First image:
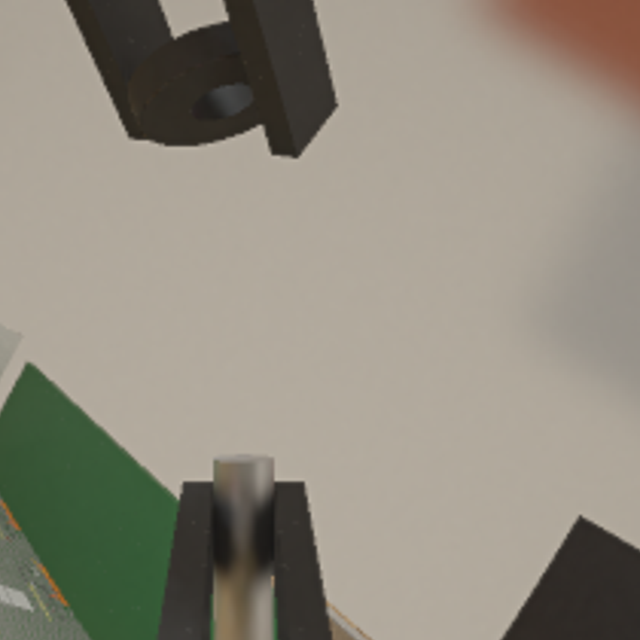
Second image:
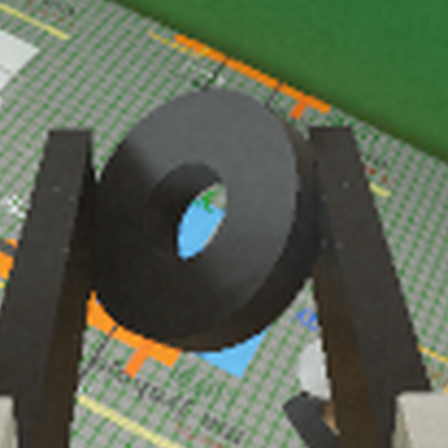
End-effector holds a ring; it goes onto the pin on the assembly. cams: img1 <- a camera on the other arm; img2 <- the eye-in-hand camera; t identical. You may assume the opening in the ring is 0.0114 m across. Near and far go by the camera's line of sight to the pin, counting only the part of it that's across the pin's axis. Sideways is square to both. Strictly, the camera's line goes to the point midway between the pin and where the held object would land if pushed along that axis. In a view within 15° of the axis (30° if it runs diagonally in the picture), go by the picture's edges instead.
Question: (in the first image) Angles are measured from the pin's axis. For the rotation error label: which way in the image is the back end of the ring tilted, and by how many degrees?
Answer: Left, 19°

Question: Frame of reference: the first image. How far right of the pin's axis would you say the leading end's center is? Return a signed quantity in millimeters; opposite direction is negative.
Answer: -3.4

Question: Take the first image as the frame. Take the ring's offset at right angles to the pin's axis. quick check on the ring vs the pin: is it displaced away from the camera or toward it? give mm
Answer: away from the camera, 2.7 mm

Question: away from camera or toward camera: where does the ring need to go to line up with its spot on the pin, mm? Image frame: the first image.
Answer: toward camera, 2.7 mm

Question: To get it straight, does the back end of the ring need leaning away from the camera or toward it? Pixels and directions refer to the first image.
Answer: Toward the camera

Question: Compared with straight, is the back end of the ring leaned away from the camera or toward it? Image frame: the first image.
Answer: Away from the camera
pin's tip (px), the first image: [243, 458]
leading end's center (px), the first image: [223, 103]
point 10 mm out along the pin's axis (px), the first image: [243, 398]
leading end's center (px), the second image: [218, 229]
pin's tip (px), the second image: [328, 367]
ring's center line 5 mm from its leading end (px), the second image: [193, 215]
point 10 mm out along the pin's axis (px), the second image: [319, 351]
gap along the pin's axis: 61.1 mm
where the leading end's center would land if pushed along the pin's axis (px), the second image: [302, 366]
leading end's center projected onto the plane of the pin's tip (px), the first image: [223, 456]
